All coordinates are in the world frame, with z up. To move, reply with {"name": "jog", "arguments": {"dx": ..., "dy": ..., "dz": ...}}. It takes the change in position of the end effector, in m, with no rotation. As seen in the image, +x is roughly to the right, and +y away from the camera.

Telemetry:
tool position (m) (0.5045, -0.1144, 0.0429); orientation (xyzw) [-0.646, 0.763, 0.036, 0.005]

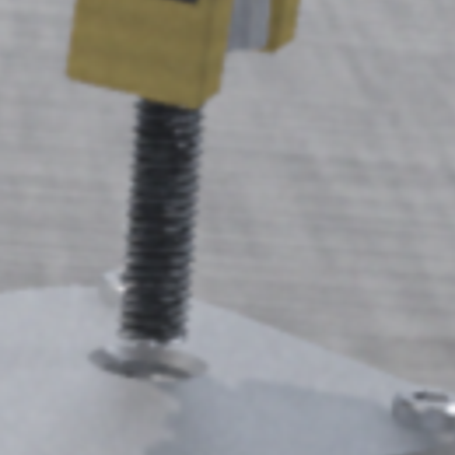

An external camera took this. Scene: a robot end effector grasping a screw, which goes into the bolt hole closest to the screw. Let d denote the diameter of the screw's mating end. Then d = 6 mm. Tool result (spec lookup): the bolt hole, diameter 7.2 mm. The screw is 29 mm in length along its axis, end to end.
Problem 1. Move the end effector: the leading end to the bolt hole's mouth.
{"name": "jog", "arguments": {"dx": 0.0001, "dy": -0.0012, "dz": -0.0017}}

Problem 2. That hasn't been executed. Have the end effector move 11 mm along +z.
{"name": "jog", "arguments": {"dx": 0.0000, "dy": 0.0000, "dz": 0.0110}}
